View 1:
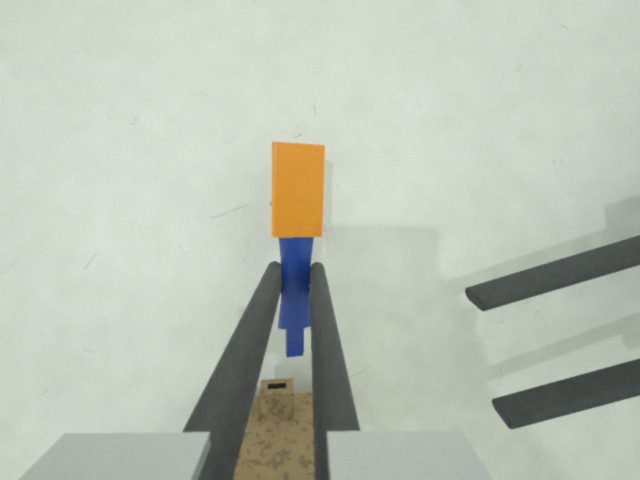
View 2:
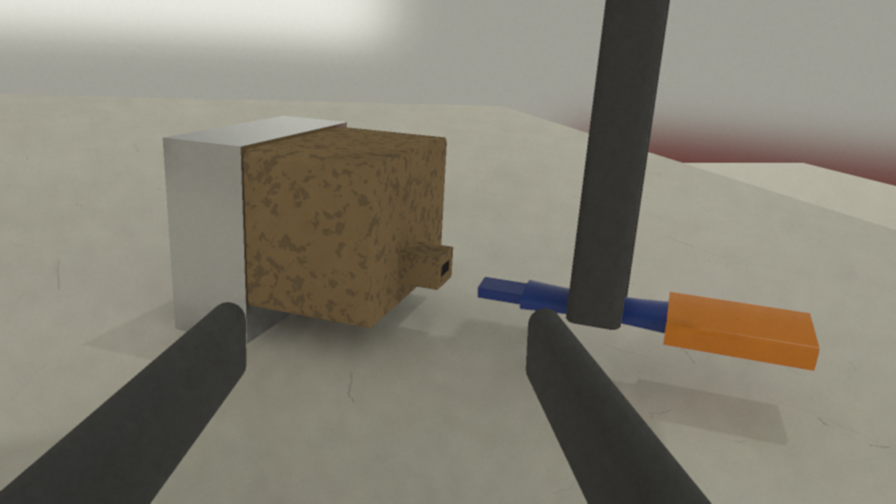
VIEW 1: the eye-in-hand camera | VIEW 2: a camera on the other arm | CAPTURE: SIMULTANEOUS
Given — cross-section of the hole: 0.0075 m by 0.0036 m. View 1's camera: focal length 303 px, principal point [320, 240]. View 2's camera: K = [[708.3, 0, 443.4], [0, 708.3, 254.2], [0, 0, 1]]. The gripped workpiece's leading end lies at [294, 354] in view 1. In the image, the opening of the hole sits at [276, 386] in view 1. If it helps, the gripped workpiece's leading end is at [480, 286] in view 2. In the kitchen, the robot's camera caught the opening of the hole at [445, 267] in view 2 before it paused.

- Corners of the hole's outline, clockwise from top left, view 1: [267, 383], [285, 382], [286, 388], [267, 389]
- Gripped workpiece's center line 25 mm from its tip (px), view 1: [295, 297]
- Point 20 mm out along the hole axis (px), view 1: [277, 341]
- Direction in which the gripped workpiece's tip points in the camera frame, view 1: [-0.03, 0.99, 0.16]
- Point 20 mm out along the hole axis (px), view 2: [512, 278]
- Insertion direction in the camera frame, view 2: [-0.95, -0.14, 0.29]
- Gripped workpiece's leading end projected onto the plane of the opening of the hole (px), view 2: [437, 279]
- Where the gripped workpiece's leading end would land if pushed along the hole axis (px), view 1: [293, 383]
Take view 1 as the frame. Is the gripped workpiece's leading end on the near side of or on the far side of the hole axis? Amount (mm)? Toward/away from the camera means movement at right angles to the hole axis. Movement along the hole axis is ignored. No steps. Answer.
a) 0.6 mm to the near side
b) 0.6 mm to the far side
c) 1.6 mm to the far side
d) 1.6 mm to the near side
c
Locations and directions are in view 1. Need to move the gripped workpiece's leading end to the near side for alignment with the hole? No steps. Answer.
Yes
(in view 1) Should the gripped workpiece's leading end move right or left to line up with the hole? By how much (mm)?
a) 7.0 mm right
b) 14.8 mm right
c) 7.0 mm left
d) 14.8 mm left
c
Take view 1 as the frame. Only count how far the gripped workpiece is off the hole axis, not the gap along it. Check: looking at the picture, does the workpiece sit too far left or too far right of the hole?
Too far right
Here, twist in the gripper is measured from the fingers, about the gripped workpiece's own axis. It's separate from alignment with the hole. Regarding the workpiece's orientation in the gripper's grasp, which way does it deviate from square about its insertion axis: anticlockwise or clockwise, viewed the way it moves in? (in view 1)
Anticlockwise
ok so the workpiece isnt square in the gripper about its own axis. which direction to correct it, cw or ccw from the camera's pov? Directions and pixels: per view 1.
cw
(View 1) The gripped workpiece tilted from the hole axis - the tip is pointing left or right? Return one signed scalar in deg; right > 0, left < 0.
0
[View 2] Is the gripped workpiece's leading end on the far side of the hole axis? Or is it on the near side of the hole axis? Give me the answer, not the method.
Near side
